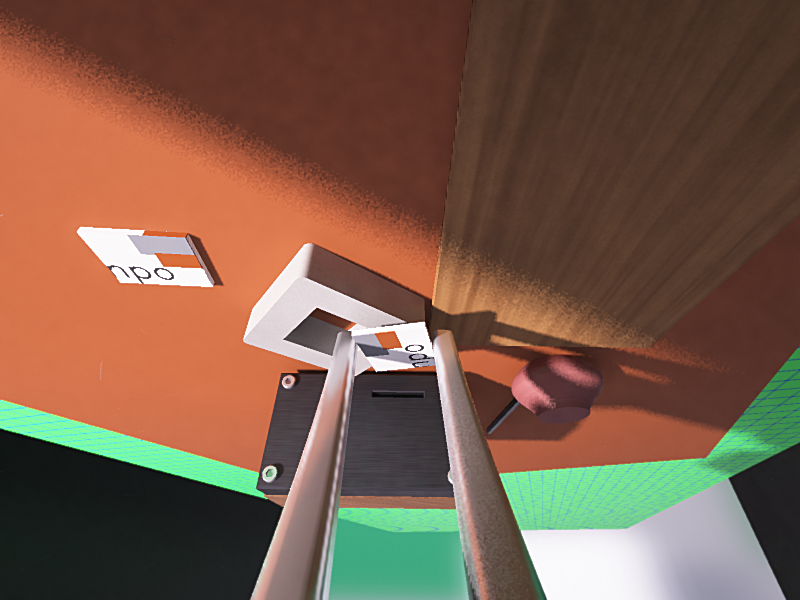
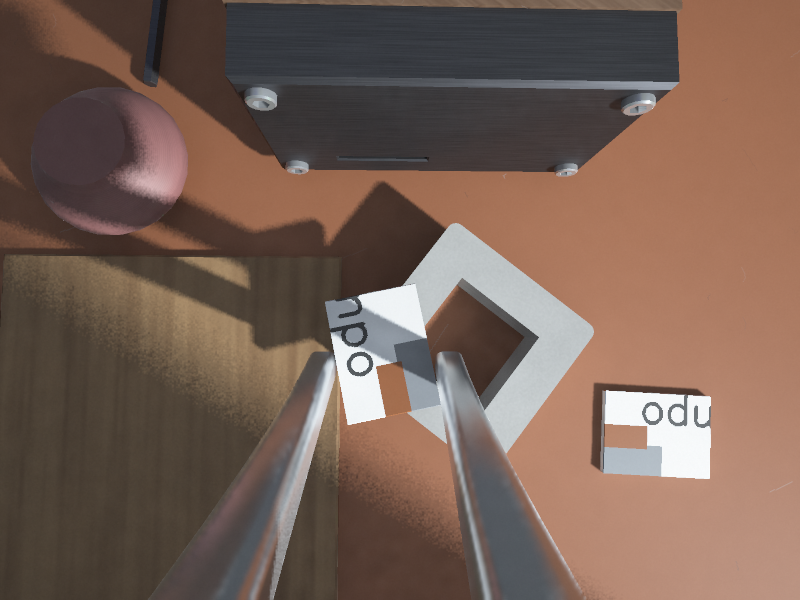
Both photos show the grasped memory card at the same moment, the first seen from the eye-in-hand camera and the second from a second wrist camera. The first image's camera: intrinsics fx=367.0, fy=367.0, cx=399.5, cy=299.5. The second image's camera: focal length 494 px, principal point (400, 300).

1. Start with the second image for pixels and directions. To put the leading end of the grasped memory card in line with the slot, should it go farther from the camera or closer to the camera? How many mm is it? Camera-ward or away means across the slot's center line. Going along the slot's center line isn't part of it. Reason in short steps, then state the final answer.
The second image: leading end at (370, 292), slot at (382, 158)
The first image: leading end at (406, 365), slot at (398, 394)
Let g be the gap along the axis, d the offset away from the second image's camera, and s the offset to the right in the second image
s ≈ -3.3 mm
In the second image it looks 34.0 mm out along the axis: 0.94 g + 0.34 d = 34.0
In the first image it looks 10.7 mm out along the axis: 0.37 g + 0.93 d + 0.03 s = 10.7
Solving: g = 37.3 mm, d = -3.2 mm
So: farther, 3.2 mm
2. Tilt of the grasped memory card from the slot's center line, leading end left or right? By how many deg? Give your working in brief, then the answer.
Leading end at (370, 292)
30 mm back along its center line: (393, 407)
If it were straight, that would be at (369, 408)
The difference has a component of 23.2 px right
At about 3.9 px/mm, that's 23.2 / 3.9 = 5.9 mm
Its back end leans asin(5.9 / 30) = 11° that way, so its leading end points left
So: left, 11°
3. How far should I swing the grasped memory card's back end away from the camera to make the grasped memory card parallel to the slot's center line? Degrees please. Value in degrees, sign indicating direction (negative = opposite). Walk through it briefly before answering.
If it were straight, the grasped memory card would be seen about 85° from end-on
It's seen about 80° from end-on
Its back end leans 85 - 80 = 5° closer to the camera, so its leading end points farther from the camera
So: +5
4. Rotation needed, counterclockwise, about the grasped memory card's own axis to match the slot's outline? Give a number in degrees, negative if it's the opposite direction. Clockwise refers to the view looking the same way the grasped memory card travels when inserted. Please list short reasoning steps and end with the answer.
Across its leading end, its midline runs from (325, 302) to (414, 283)
Matched to the slot, that would run from (325, 301) to (414, 284)
So it's rolled about 2° counterclockwise
So: -2
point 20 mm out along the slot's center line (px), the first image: (398, 376)
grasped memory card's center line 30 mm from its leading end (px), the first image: (389, 331)
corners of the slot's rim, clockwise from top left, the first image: (372, 391), (423, 392), (423, 397), (372, 396)
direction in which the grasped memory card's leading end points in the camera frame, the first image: [0.20, 0.52, 0.83]
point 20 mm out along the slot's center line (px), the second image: (382, 230)
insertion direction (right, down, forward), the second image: [0.00, -1.00, 0.07]
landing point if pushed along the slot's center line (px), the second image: (370, 154)
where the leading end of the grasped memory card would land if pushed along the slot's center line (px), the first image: (404, 401)
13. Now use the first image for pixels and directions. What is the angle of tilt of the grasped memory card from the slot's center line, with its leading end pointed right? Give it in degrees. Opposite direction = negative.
+11
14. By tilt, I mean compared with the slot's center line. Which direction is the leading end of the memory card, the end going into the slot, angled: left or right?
right
